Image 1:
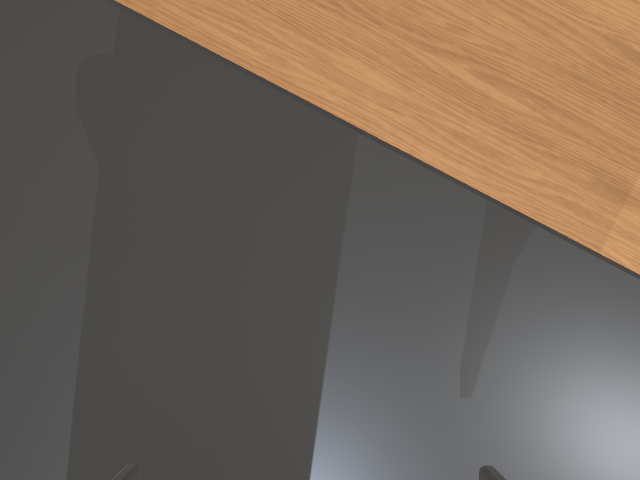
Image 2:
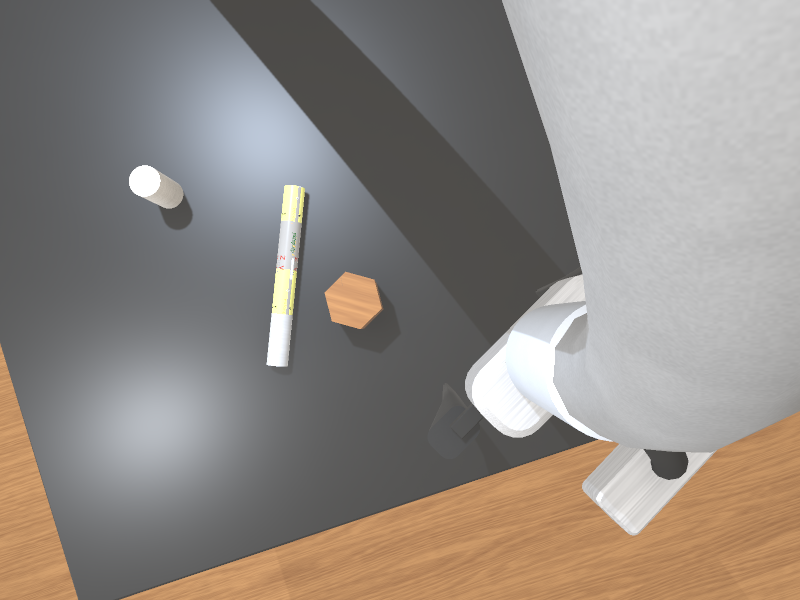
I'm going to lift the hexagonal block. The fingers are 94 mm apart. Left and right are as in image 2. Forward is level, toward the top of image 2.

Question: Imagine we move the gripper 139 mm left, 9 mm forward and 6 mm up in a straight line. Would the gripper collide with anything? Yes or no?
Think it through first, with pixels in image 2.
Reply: Path of the gripper's tip: [495, 342] to [306, 330]
Height above the table: 29 mm to 36 mm
After 120 mm, a finger hits the hexagonal block at [373, 280].
Answer: Yes
